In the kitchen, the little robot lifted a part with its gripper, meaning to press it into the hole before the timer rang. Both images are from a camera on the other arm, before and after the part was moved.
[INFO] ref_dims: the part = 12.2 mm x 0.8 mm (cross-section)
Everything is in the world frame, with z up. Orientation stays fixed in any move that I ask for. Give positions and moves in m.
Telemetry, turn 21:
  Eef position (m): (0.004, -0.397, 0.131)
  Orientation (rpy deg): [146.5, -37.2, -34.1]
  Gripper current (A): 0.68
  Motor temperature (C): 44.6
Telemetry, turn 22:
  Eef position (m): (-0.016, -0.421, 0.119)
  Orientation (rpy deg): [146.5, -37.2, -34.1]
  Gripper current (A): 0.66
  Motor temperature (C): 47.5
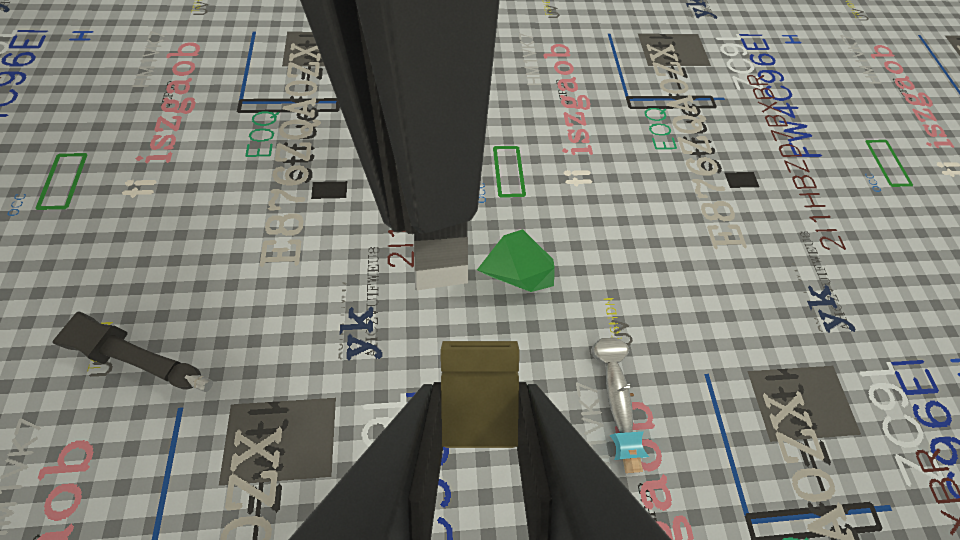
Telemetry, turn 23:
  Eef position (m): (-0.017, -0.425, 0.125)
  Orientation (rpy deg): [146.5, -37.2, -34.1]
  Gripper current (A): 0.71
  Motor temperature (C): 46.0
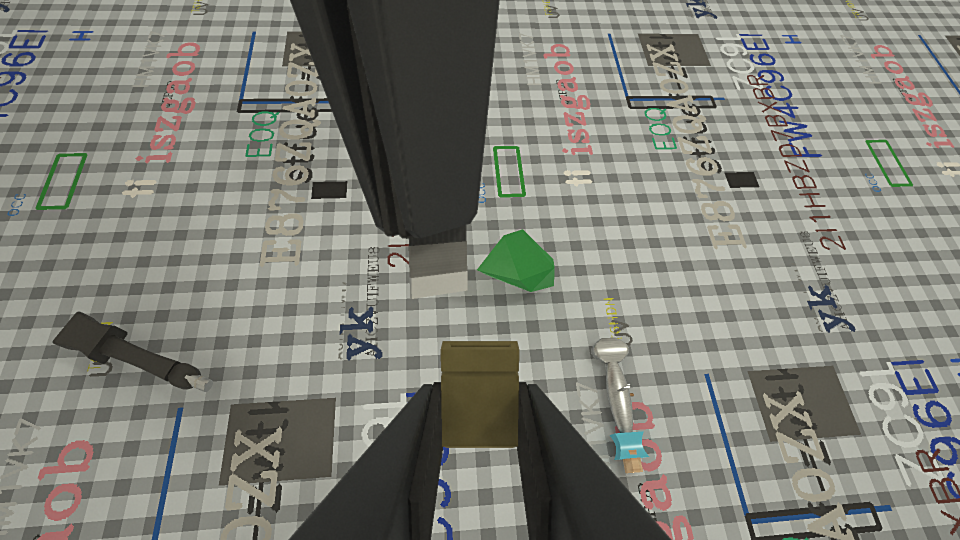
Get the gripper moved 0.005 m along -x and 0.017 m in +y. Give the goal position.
(-0.022, -0.408, 0.125)
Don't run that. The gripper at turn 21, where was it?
(0.004, -0.397, 0.131)
